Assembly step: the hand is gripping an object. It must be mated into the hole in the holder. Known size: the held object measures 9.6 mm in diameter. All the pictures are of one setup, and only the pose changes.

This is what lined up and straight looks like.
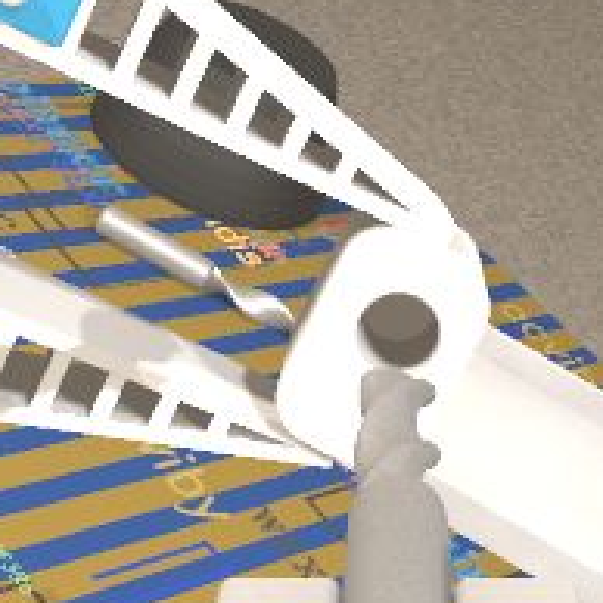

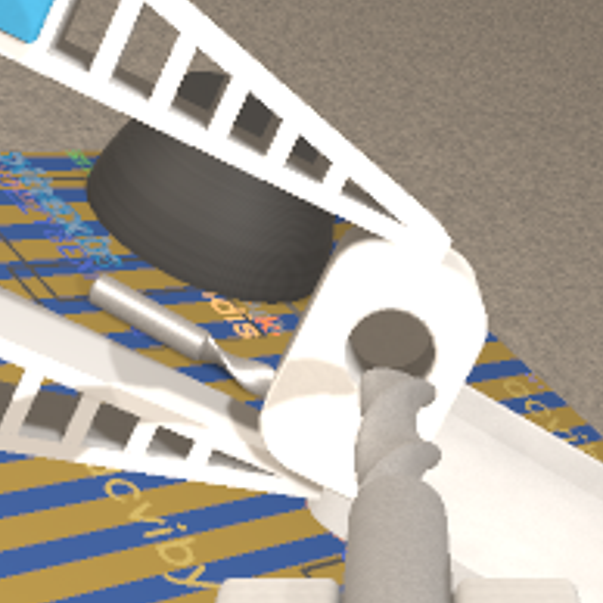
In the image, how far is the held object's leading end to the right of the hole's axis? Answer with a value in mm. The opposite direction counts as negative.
1.1
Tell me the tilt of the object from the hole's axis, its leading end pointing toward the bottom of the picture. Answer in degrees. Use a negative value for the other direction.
-4
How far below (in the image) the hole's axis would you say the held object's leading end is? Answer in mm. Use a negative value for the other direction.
1.8
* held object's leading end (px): (397, 388)
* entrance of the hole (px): (389, 355)
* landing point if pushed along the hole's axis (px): (398, 369)
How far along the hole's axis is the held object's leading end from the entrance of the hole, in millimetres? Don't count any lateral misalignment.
Unclear from nearly end-on: roughly 0 to 21 mm. A side view would help.

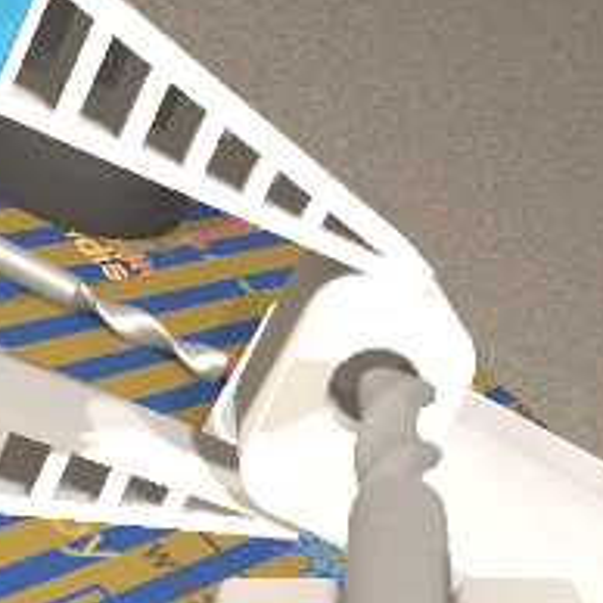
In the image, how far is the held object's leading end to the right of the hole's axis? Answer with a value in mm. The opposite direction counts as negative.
2.9
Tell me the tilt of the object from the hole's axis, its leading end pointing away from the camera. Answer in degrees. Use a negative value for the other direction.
3
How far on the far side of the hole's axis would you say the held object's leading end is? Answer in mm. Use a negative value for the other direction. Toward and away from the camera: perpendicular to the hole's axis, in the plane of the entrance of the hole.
-0.6
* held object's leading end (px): (397, 388)
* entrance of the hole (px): (375, 395)
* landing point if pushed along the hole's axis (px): (395, 383)
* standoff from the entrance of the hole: 2.1 mm

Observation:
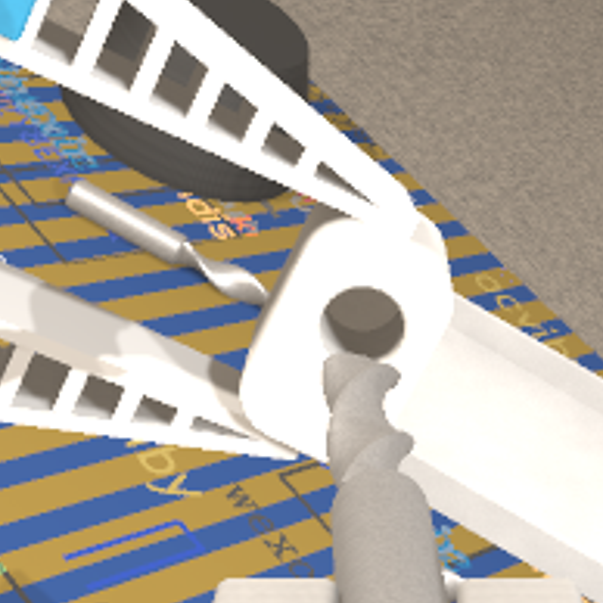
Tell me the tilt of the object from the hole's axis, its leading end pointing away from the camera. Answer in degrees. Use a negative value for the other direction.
0
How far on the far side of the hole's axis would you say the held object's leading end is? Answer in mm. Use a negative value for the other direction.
-1.6
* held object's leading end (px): (360, 372)
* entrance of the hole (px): (361, 329)
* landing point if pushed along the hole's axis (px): (361, 318)
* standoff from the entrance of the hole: 25.3 mm

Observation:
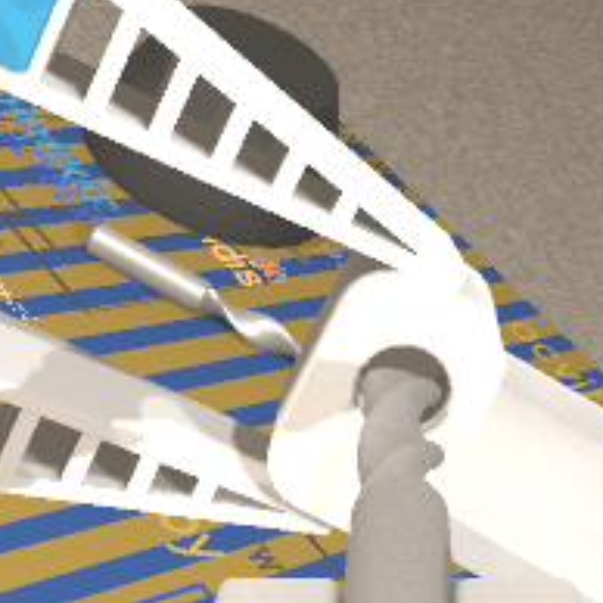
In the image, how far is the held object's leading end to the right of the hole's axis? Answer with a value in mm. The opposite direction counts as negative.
-0.1
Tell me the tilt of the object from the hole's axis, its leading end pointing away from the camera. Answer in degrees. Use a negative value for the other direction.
0
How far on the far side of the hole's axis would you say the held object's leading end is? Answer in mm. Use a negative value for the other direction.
-0.9
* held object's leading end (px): (402, 388)
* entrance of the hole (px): (402, 393)
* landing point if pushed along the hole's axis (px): (402, 386)
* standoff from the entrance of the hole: 0.7 mm

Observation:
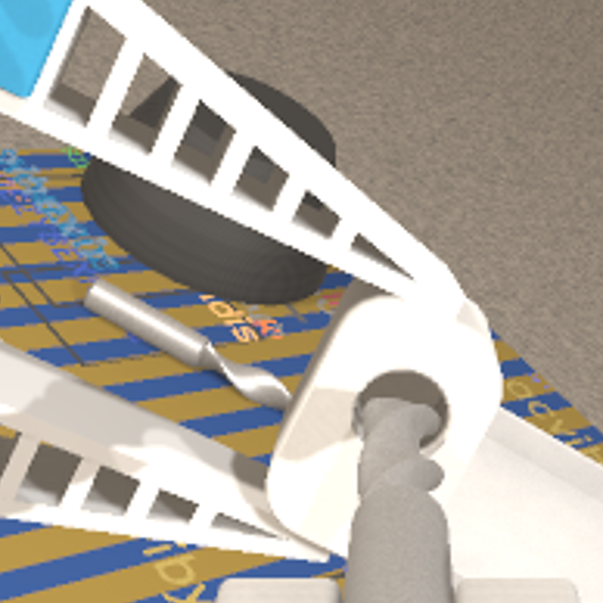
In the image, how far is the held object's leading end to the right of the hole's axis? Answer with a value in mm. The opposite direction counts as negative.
0.0
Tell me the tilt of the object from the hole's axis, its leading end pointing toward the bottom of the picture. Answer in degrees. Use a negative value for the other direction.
1
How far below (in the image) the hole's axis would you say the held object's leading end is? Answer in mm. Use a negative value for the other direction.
-0.3
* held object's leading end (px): (401, 417)
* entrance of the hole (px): (401, 417)
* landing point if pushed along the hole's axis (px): (401, 415)
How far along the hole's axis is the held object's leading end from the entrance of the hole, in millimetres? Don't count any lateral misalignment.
Unclear from nearly end-on: roughly 0 to 10 mm. A side view would help.

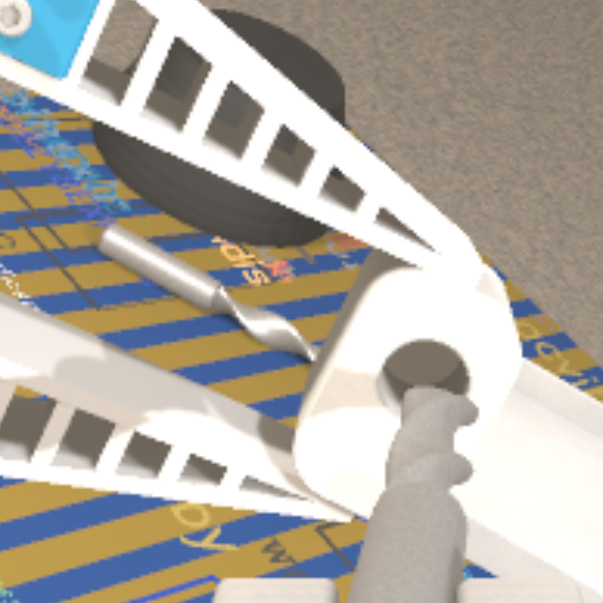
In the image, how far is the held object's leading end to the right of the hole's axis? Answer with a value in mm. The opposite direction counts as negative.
2.0
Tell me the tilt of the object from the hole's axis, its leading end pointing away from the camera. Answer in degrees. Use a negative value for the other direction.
2
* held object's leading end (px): (440, 406)
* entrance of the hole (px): (423, 385)
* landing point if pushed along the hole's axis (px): (439, 384)
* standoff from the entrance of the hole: 9.8 mm
